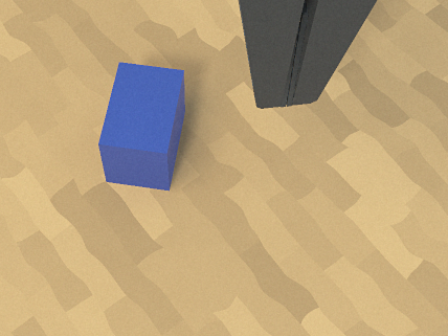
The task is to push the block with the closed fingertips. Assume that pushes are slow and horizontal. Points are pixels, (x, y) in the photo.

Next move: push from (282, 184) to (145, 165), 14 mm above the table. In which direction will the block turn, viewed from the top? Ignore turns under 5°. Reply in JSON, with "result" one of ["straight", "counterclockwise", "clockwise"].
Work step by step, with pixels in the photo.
In the photo, it goes mostly left.
The center of mass is at (144, 127).
The push's line passes below the center of mass.
Pushing left, below the center of mass, turns it clockwise.
Answer: {"result": "clockwise"}
